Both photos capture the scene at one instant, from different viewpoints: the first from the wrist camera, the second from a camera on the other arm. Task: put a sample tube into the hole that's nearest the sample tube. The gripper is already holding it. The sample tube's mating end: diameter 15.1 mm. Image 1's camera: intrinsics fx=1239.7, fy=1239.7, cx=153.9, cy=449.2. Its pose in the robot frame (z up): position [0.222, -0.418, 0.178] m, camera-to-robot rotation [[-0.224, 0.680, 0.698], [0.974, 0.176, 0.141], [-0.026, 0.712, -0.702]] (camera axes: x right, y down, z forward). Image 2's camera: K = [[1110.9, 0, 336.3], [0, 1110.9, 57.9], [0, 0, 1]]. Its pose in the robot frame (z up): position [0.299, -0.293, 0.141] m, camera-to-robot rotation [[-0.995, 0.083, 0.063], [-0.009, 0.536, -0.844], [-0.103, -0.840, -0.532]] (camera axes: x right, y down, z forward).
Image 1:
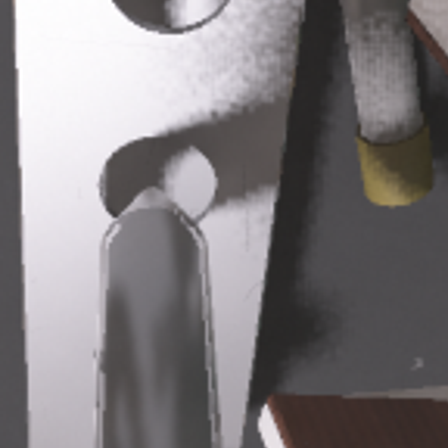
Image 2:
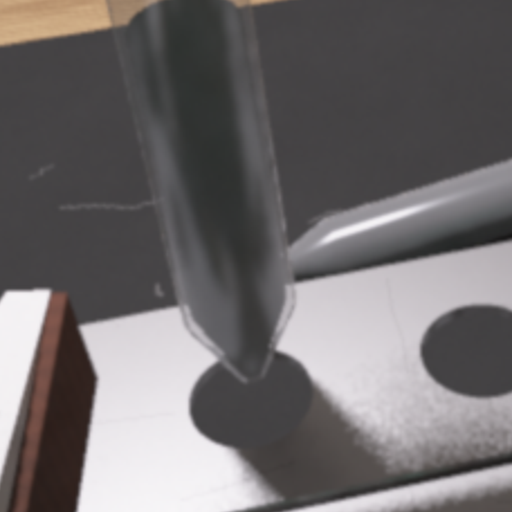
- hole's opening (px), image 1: [157, 188]
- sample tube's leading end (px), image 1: [152, 198]
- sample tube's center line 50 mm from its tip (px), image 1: [157, 436]
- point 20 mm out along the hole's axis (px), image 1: [153, 269]
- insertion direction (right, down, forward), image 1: [0.03, -0.71, 0.70]
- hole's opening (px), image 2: [250, 396]
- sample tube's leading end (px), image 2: [251, 372]
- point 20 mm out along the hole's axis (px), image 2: [228, 291]
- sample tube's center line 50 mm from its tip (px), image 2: [194, 78]
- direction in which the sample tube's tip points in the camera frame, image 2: [0.09, 0.82, 0.56]
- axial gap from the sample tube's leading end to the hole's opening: 3.9 mm
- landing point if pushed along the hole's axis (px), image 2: [255, 391]
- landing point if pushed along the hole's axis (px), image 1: [153, 183]
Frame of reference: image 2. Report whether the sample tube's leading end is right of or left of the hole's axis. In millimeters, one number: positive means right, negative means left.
+0.8
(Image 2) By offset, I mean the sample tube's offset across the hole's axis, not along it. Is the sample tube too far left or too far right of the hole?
right
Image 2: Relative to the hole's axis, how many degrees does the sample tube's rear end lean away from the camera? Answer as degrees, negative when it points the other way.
-2
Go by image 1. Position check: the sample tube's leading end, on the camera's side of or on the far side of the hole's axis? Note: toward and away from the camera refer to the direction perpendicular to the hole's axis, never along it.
camera's side
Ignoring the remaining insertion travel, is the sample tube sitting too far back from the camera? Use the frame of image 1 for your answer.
No.
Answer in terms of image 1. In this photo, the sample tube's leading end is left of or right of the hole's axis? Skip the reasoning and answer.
left
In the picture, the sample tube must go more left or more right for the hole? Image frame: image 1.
More right
